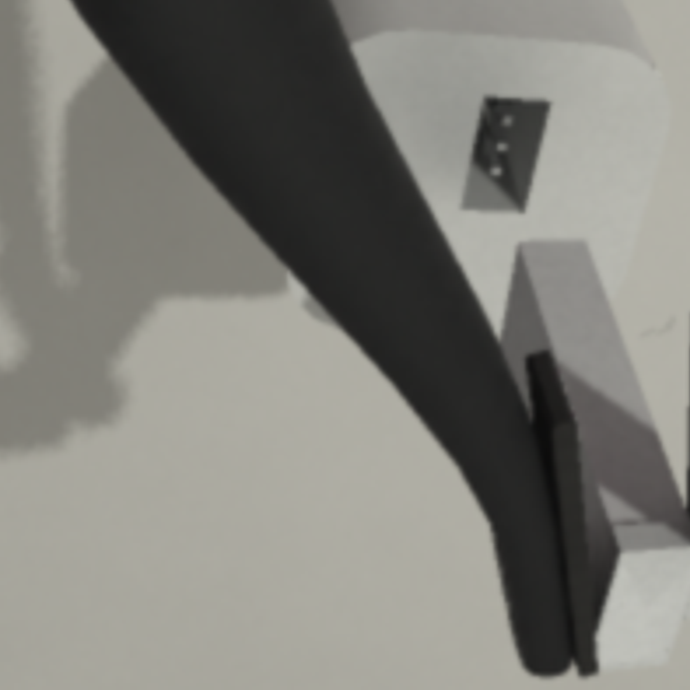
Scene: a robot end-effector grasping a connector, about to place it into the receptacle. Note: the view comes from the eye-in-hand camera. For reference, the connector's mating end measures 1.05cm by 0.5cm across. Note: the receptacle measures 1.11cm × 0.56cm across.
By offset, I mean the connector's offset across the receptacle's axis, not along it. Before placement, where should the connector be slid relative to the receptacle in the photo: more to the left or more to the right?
It should be slid more to the right.

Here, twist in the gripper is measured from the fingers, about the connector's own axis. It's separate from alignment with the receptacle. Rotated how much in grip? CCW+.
-15°

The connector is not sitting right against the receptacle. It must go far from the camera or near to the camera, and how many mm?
Near to the camera, by 1.3 mm.

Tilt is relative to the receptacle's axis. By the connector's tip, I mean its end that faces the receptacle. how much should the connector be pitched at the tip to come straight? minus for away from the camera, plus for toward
-3°

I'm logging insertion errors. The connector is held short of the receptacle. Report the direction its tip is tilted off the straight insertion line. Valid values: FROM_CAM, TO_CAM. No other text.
TO_CAM
